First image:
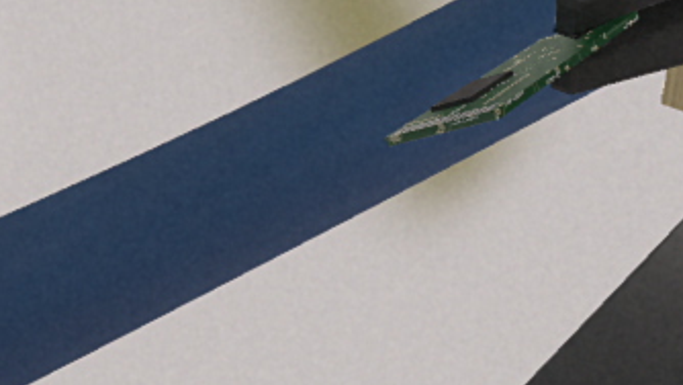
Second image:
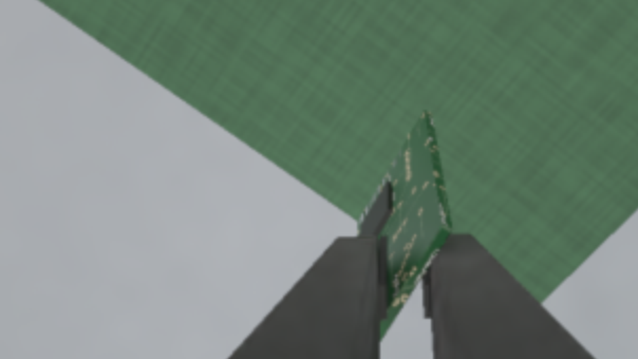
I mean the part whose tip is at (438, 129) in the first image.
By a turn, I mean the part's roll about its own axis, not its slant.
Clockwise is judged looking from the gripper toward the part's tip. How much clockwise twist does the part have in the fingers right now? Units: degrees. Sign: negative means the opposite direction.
+31
